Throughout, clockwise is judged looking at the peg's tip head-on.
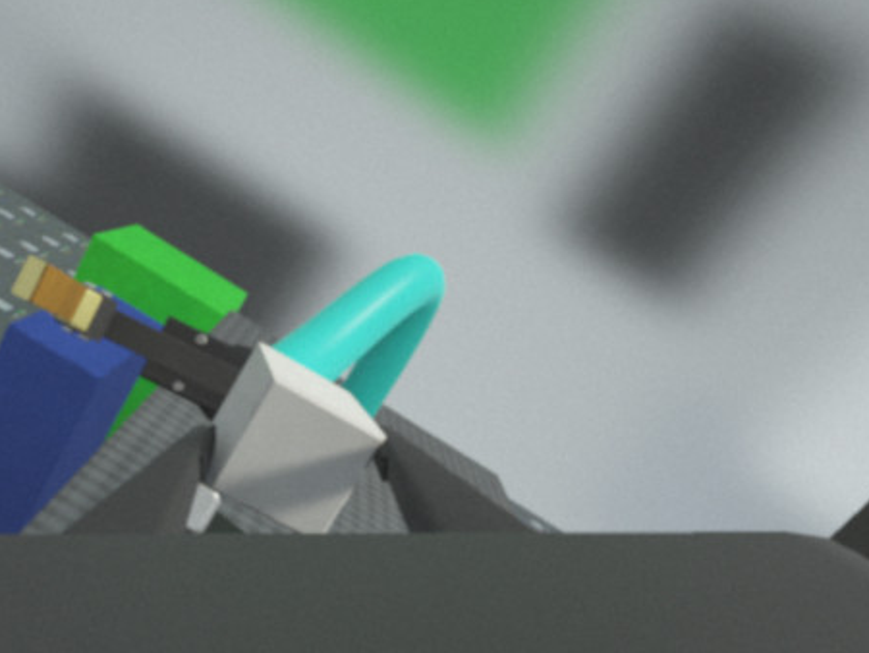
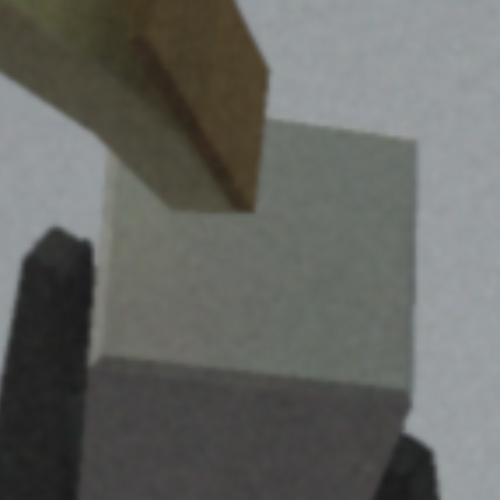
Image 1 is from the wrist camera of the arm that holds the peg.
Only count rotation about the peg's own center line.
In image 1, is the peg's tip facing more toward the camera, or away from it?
Away
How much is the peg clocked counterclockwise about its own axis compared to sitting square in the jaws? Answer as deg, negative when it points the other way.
31
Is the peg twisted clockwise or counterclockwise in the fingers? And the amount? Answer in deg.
Counterclockwise, 31 deg
